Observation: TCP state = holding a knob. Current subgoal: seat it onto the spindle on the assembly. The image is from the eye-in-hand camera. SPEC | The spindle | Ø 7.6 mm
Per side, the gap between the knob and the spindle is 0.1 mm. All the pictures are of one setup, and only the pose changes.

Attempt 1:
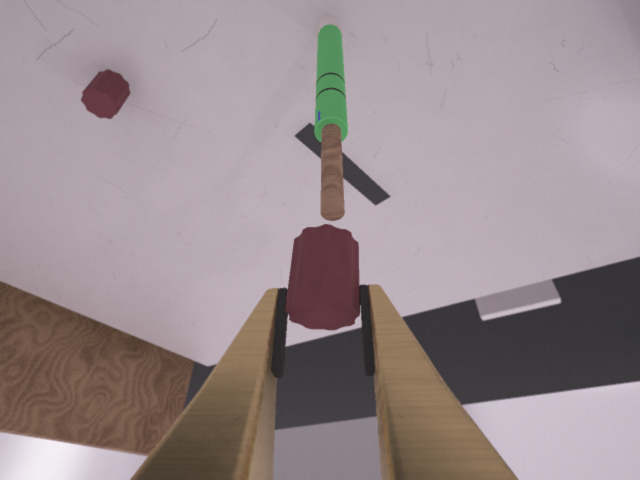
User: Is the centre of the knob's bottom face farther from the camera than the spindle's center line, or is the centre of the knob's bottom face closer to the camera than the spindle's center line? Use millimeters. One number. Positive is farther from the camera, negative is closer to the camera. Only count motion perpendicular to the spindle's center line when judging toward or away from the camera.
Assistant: 4
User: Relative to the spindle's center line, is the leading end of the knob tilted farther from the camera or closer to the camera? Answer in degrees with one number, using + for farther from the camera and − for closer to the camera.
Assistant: 0
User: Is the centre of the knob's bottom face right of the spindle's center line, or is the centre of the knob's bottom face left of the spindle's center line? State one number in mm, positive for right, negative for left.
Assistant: -2
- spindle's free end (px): (332, 212)

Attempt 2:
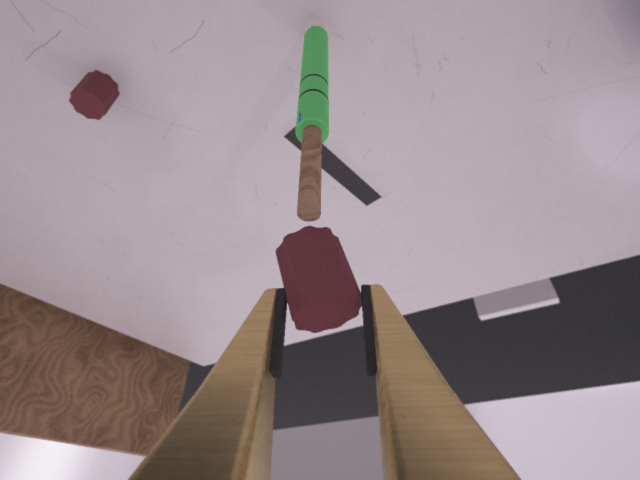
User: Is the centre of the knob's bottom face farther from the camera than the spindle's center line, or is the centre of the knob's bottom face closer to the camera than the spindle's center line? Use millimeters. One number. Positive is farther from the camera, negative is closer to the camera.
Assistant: 4
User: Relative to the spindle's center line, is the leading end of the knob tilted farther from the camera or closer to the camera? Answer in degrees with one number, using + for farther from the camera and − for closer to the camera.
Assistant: 3
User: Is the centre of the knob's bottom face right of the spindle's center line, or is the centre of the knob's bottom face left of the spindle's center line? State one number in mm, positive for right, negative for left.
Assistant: 0
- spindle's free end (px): (308, 213)
